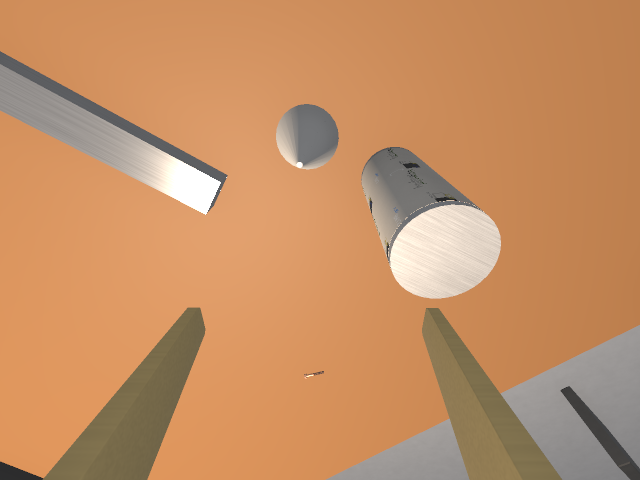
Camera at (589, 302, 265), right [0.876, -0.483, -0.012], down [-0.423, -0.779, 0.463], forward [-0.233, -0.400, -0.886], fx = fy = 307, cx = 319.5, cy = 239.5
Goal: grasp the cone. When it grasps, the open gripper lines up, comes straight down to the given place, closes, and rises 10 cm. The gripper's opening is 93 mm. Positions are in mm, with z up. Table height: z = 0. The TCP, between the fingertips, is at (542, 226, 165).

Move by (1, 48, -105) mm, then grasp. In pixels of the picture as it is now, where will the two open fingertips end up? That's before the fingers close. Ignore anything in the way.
(213, 160) and (353, 159)

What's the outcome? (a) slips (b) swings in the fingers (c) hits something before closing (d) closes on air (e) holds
e

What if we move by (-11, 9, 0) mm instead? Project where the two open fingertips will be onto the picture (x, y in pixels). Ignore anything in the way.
(168, 314) and (390, 315)

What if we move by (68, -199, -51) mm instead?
(457, 414) and (578, 415)
